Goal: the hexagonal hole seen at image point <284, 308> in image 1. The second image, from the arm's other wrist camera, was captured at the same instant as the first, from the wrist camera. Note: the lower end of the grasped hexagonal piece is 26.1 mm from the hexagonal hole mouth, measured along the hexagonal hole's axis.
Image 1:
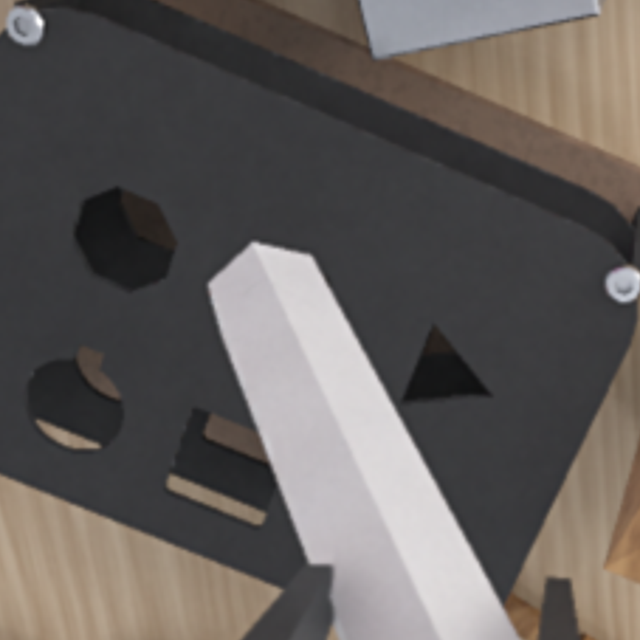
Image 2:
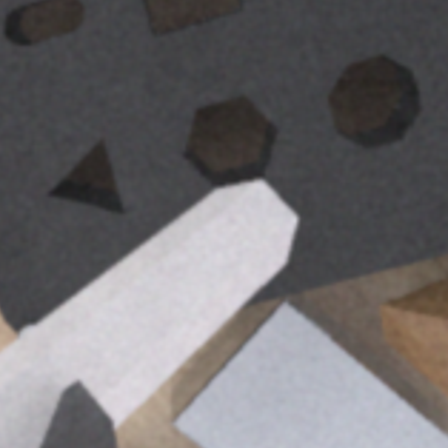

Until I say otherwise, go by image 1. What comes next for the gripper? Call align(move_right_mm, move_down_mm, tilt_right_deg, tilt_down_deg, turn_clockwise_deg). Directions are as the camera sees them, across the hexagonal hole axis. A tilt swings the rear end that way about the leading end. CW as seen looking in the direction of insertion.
align(-4.7, 11.1, -25, -8, 1)
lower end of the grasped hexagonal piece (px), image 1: (266, 296)
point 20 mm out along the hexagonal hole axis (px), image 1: (253, 350)
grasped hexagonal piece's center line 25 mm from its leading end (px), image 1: (302, 375)
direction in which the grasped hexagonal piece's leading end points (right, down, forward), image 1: [-0.34, -0.51, 0.79]
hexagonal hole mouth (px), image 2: (230, 143)
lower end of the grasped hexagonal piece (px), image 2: (251, 225)
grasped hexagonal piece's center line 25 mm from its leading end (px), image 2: (193, 275)
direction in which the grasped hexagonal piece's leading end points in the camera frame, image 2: [0.50, -0.40, 0.77]
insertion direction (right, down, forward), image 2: [0.09, -0.28, 0.96]
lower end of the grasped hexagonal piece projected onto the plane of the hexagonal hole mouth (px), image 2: (245, 200)
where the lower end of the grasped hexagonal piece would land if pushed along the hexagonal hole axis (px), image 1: (307, 246)
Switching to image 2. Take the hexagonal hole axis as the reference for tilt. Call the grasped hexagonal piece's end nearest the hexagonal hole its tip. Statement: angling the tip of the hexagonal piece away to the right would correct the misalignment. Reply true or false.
false
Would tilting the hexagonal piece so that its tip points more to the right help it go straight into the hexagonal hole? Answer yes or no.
no
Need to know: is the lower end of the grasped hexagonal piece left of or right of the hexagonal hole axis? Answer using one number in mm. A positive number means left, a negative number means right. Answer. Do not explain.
-3.4
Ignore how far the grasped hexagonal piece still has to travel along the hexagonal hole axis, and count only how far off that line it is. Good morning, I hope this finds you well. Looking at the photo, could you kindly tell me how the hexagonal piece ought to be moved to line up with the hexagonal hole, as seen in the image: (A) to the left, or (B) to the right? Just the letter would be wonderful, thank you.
A
